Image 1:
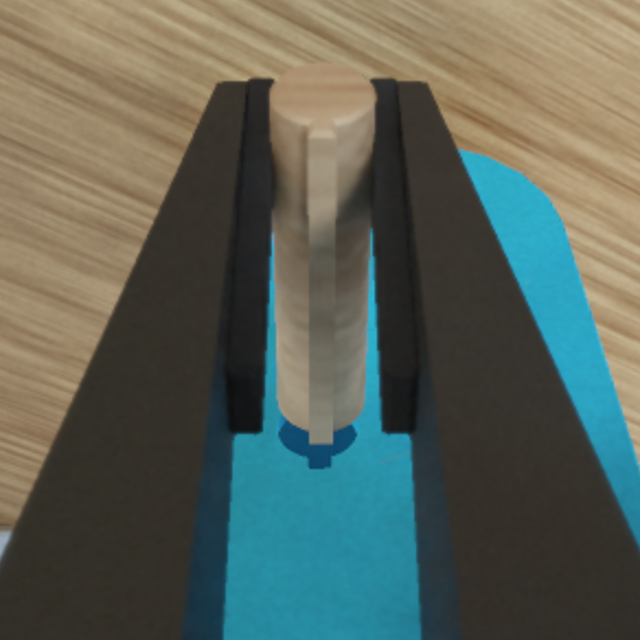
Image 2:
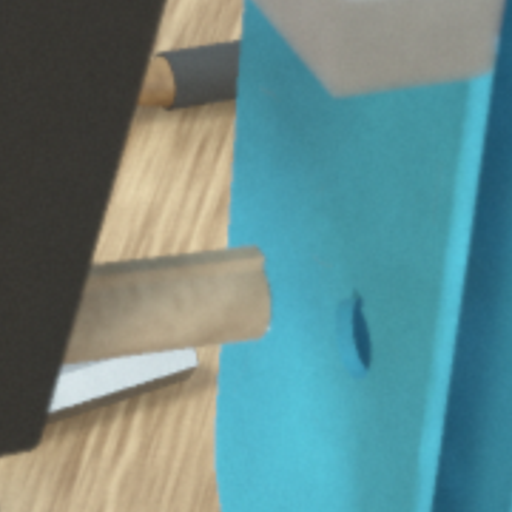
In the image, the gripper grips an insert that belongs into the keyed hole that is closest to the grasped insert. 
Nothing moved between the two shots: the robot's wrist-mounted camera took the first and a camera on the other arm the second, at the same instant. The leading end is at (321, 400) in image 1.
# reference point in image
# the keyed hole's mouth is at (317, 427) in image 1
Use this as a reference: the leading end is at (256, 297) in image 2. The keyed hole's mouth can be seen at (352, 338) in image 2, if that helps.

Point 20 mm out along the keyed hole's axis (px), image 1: (317, 262)
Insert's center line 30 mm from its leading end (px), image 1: (322, 117)
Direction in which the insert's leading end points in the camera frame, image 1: [0.00, 0.77, 0.64]
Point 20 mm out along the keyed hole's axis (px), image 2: (148, 376)
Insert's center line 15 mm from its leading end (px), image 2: (95, 317)
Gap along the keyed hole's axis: 10 mm
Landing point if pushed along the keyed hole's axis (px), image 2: (359, 279)
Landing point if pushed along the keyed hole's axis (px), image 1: (321, 480)
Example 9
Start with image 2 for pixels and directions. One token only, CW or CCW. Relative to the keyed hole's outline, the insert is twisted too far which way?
CW
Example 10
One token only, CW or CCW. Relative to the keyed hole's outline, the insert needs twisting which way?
CCW
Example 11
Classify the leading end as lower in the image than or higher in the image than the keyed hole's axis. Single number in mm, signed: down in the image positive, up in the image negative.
-5
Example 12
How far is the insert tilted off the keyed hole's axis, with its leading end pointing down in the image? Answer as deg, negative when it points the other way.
2
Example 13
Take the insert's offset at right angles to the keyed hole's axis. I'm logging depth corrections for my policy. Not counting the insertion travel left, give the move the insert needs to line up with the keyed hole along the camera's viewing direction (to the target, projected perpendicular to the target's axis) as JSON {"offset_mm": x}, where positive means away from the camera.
{"offset_mm": 4}
